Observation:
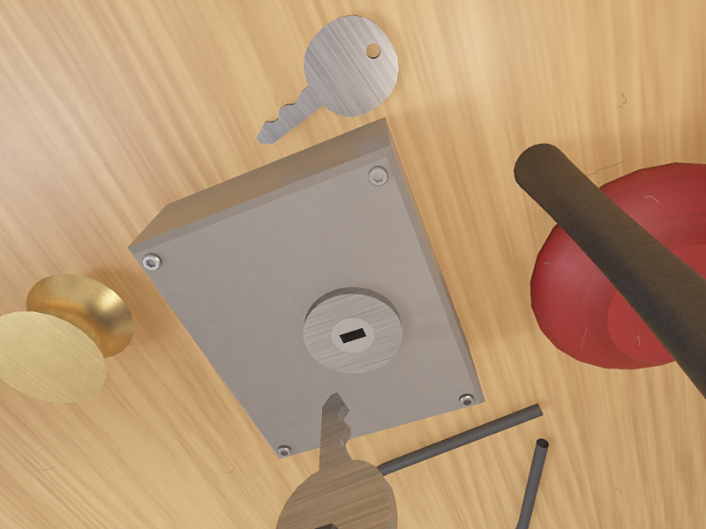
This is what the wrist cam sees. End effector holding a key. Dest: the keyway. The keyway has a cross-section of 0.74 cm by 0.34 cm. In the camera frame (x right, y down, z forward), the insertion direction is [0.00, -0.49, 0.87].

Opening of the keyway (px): (352, 335)
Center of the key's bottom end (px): (336, 396)
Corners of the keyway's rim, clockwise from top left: (339, 335), (362, 327), (366, 336), (343, 343)
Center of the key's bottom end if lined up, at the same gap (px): (351, 387)
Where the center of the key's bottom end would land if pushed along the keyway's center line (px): (339, 344)

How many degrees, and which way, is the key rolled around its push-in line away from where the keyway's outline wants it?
6.4° counterclockwise.

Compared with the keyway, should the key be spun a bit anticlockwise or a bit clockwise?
clockwise

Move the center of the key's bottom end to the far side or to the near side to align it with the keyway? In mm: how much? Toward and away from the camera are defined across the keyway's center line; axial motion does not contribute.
Near side, 3.6 mm

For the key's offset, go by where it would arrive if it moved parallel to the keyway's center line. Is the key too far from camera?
Yes

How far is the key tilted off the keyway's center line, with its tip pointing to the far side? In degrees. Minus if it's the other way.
1.0
